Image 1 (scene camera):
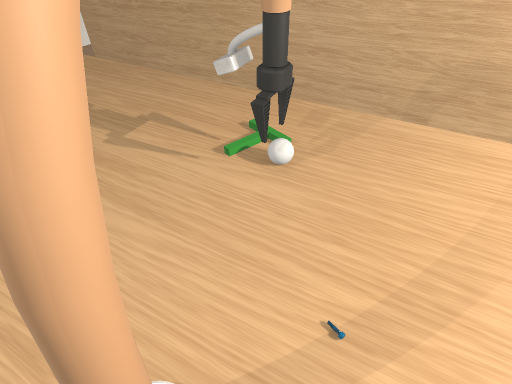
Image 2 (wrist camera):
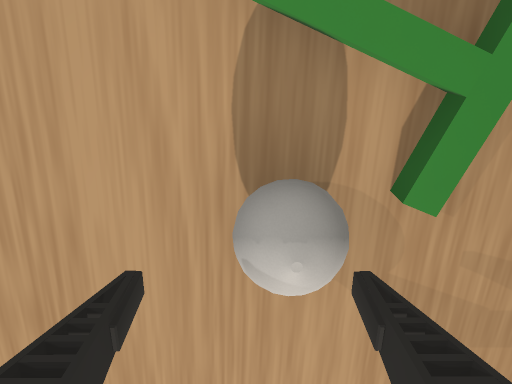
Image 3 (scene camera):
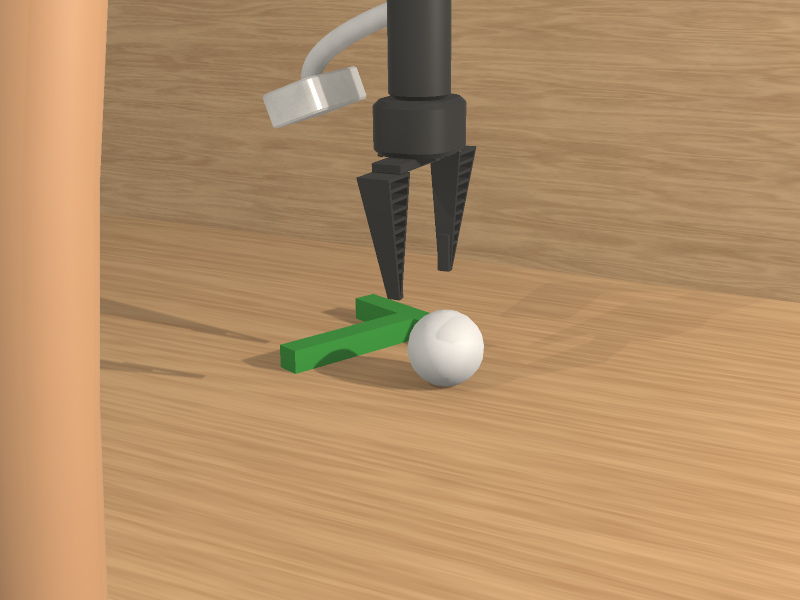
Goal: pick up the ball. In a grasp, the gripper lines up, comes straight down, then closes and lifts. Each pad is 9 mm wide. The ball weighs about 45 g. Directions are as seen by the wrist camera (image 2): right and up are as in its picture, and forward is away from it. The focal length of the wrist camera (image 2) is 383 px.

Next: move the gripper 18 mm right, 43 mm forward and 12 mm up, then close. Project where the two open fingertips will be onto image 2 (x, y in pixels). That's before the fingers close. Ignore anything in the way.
[214, 232] and [369, 232]

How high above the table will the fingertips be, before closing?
32 mm

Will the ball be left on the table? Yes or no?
No
